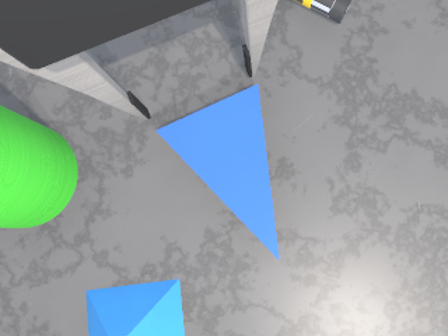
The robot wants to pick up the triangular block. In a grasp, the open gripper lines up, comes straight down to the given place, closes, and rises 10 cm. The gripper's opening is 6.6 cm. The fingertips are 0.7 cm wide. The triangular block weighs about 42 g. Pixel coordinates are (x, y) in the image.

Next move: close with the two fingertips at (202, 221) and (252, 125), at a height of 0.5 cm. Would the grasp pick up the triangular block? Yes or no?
No
